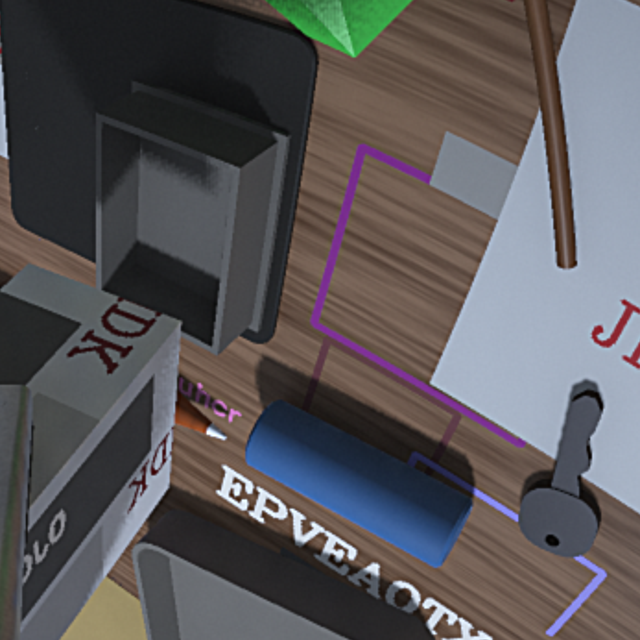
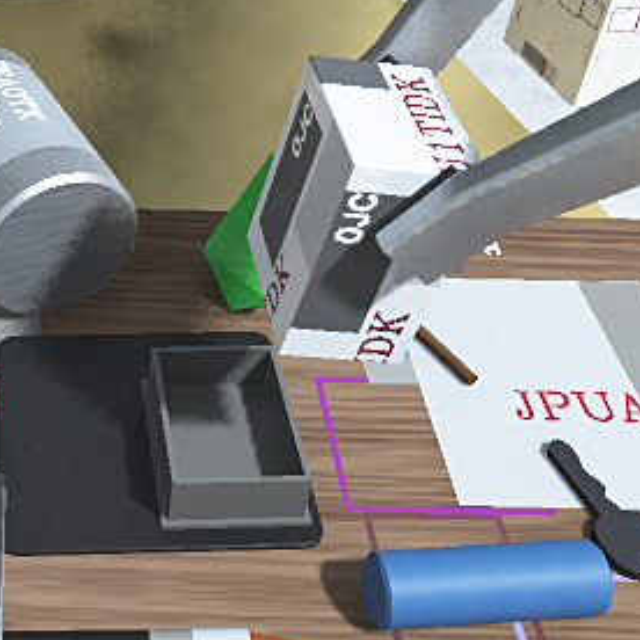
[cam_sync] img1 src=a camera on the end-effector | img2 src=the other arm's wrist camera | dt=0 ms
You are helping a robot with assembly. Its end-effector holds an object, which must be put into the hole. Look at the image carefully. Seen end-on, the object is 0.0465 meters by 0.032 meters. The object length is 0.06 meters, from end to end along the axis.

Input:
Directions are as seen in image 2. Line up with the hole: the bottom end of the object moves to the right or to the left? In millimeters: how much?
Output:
19.1 mm left
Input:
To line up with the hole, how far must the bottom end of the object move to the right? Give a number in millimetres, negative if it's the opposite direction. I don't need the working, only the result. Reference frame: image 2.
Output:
-19.1
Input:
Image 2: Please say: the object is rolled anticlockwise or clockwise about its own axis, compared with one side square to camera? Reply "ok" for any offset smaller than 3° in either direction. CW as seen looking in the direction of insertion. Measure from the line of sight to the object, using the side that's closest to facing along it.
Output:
anticlockwise
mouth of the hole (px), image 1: (159, 237)
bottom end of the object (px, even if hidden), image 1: (104, 380)
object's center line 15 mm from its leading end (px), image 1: (63, 429)
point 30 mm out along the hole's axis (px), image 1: (77, 298)
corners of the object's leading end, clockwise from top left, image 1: (32, 264), (180, 320), (168, 483), (45, 426)
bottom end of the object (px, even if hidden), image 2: (318, 297)
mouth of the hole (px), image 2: (227, 409)
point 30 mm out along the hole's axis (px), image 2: (238, 336)
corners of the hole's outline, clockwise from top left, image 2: (157, 351), (269, 349), (304, 475), (178, 478)
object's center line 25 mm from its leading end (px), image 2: (348, 226)
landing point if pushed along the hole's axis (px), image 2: (294, 411)
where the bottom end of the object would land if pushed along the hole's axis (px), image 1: (228, 274)
